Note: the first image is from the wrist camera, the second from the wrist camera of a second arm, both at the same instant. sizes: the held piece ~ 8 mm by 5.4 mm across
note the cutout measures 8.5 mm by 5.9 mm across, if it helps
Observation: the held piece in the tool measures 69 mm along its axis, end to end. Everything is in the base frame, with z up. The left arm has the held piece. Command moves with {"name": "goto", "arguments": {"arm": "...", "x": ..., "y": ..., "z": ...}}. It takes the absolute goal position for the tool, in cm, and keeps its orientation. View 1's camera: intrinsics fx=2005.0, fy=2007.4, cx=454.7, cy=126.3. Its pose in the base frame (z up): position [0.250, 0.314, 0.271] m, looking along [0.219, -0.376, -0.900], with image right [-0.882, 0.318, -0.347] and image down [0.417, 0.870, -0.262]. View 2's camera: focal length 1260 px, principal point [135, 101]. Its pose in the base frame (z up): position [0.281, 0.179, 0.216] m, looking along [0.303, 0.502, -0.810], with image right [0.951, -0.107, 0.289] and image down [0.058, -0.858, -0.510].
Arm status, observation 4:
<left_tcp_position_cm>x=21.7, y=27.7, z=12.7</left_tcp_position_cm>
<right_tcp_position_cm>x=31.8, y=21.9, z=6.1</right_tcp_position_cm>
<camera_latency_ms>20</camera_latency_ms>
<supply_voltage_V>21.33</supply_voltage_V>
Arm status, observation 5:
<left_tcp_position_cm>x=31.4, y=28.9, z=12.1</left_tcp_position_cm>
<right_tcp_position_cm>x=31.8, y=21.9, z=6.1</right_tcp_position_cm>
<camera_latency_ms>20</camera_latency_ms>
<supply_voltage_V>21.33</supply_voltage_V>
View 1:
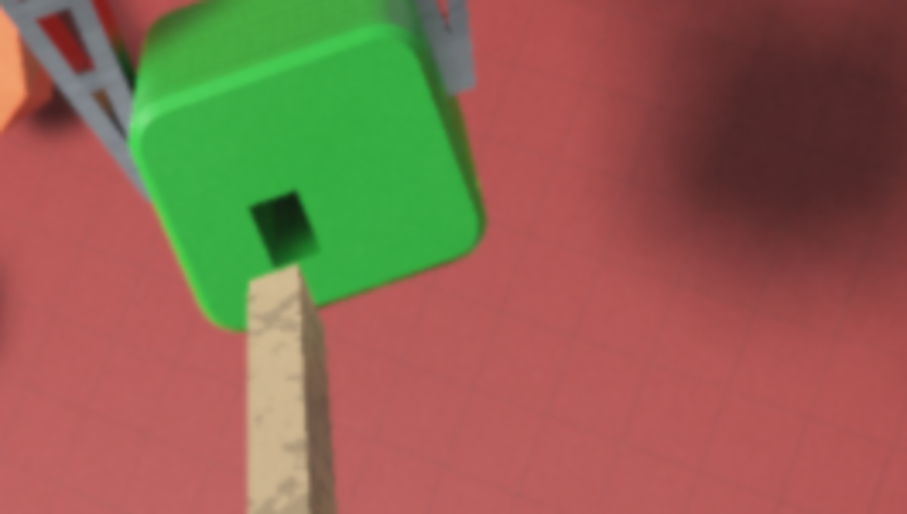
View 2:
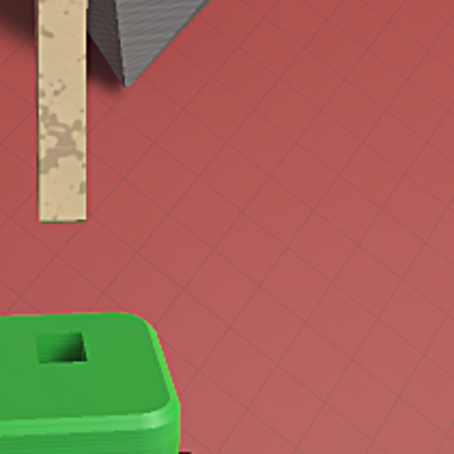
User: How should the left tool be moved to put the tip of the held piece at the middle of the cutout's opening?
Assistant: {"name": "goto", "arguments": {"arm": "left", "x": 31.6, "y": 27.7, "z": 10.9}}
